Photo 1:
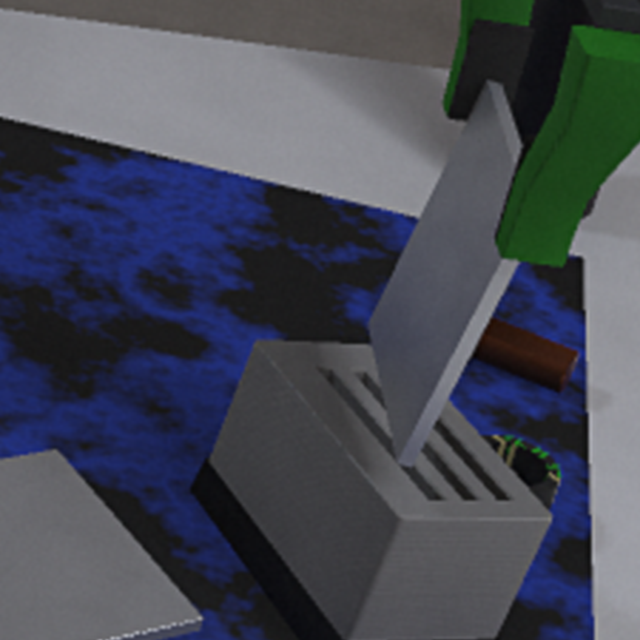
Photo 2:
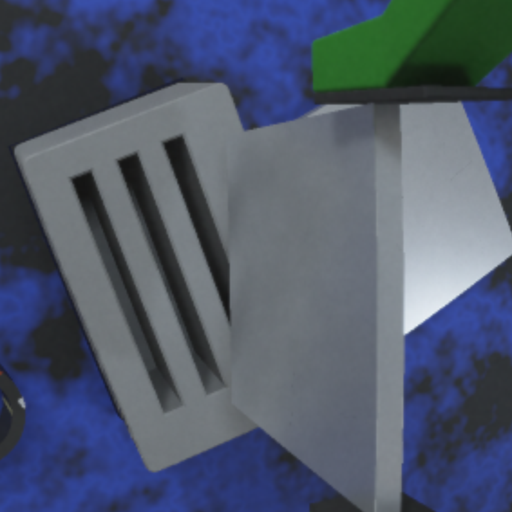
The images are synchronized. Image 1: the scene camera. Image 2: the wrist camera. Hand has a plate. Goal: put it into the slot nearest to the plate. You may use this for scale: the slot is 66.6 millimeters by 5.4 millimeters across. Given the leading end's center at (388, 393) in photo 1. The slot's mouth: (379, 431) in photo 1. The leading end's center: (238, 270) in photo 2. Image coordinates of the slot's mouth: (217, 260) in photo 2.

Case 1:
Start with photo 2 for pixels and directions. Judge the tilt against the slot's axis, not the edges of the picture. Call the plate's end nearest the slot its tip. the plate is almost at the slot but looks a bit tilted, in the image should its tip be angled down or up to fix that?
its tip should be angled up.

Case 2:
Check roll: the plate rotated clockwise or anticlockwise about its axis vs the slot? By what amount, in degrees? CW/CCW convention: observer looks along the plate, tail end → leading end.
20.6° clockwise

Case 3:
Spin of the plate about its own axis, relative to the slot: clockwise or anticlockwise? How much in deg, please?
20.6° clockwise

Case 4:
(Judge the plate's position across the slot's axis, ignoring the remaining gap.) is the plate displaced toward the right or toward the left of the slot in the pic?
toward the right

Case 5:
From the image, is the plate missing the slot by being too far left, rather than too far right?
No

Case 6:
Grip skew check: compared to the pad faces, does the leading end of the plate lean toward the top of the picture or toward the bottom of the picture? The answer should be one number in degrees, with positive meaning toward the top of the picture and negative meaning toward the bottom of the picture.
-3.8

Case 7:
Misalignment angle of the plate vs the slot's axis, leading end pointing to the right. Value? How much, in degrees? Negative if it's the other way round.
1.0

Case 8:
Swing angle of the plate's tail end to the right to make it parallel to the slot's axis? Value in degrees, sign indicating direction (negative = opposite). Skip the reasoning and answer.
1.0

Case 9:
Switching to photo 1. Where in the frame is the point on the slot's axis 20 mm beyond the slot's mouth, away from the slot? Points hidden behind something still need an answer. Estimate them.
(404, 372)

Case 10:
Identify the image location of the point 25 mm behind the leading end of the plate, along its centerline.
(423, 325)

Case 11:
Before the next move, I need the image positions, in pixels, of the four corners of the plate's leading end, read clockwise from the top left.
(367, 325), (381, 328), (411, 467), (396, 464)

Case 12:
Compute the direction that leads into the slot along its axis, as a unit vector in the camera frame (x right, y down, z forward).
[-0.32, 0.81, 0.48]

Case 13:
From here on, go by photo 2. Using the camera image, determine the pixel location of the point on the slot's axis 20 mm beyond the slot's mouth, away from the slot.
(240, 277)

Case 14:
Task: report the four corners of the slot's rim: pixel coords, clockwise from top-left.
(163, 143), (183, 135), (268, 369), (249, 377)

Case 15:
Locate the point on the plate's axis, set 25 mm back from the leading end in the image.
(269, 280)

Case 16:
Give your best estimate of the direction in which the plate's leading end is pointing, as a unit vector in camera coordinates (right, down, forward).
[-0.20, 0.05, 0.98]

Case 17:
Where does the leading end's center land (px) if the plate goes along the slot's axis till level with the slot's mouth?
(224, 260)

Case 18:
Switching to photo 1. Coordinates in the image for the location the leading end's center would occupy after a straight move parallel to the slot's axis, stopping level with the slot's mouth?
(373, 429)
